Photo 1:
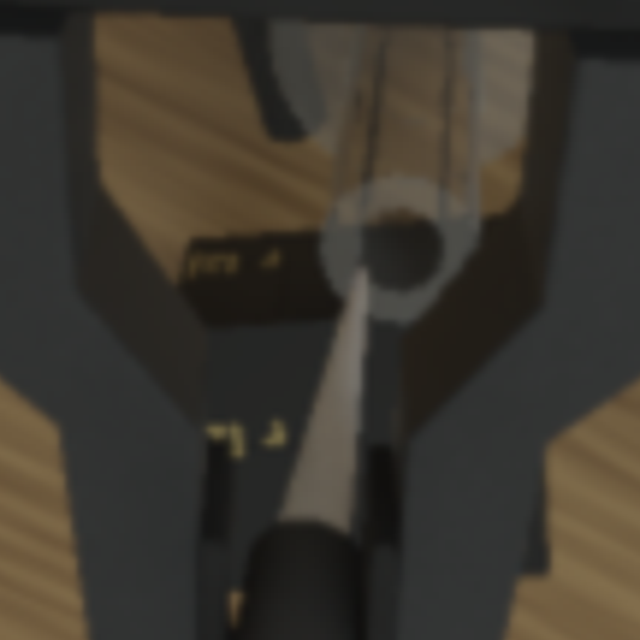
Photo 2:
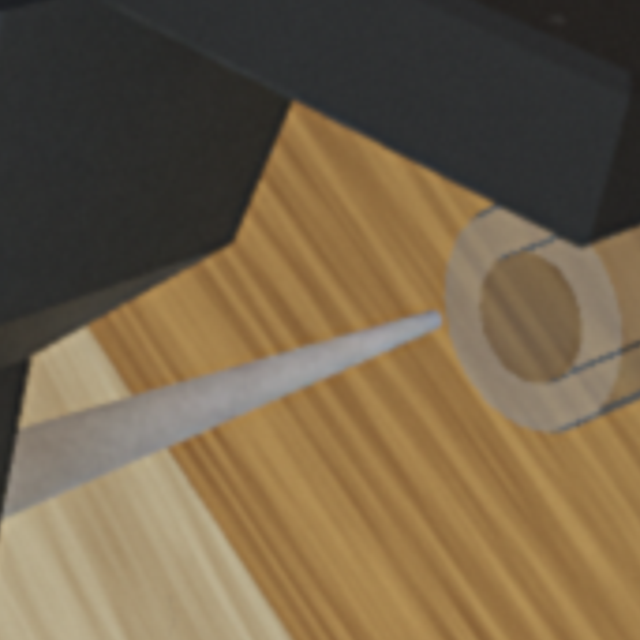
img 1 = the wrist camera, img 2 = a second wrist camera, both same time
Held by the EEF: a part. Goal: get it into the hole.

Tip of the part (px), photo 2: (435, 319)
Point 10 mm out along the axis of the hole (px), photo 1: (395, 301)
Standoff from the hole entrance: 5.2 mm
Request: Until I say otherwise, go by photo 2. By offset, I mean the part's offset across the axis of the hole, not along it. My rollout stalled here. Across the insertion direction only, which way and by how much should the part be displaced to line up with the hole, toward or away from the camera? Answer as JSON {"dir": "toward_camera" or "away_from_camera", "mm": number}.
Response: {"dir": "toward_camera", "mm": 2.6}
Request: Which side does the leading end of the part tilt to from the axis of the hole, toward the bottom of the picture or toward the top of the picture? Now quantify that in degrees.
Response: 1 deg down
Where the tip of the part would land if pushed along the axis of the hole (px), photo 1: (365, 249)
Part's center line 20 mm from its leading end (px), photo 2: (195, 405)
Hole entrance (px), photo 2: (529, 318)
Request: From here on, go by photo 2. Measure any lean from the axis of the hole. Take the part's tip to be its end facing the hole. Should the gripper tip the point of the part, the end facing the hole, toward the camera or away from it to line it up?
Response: Away from it
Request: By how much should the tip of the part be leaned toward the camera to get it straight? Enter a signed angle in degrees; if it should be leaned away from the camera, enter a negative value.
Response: -2°
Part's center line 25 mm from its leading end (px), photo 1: (336, 412)
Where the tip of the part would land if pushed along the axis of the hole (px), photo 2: (492, 296)
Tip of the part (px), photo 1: (362, 274)
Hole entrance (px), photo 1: (399, 250)
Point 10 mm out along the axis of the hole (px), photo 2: (418, 363)
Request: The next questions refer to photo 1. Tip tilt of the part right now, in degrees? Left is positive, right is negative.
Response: -2°
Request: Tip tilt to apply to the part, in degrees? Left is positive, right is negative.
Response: +2°
